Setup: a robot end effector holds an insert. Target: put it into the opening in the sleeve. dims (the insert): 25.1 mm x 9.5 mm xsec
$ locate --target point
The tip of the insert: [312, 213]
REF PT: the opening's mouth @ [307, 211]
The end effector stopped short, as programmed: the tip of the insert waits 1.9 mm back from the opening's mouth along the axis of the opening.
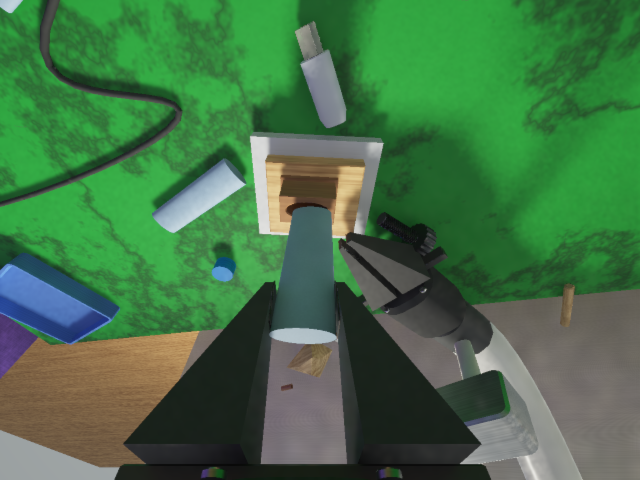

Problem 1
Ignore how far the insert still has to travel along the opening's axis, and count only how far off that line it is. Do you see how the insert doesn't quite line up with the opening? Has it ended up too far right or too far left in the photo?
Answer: It's ended up too far right.

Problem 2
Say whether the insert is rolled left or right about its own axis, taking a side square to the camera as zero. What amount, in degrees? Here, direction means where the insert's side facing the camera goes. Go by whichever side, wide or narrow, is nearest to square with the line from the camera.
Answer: Left, 3 deg

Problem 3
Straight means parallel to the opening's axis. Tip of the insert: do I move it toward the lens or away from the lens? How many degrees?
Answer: Toward the lens, 3°

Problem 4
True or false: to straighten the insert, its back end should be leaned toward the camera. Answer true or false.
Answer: false

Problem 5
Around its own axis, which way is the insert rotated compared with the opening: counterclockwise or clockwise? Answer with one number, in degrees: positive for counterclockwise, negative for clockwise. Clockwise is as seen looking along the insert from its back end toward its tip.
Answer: 2

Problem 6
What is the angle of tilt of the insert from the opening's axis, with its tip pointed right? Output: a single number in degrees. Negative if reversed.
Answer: 0

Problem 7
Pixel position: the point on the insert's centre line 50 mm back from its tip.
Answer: [308, 264]

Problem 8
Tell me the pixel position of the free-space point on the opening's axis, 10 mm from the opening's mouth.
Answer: [306, 219]

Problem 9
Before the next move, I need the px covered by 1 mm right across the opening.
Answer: 1.5

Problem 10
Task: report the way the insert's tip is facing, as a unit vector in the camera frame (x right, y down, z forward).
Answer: [0.05, -0.58, 0.81]

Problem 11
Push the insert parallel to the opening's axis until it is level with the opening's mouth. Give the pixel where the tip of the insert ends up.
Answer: [312, 211]

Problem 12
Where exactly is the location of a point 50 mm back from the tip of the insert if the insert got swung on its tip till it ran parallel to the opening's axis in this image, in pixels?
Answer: [308, 267]
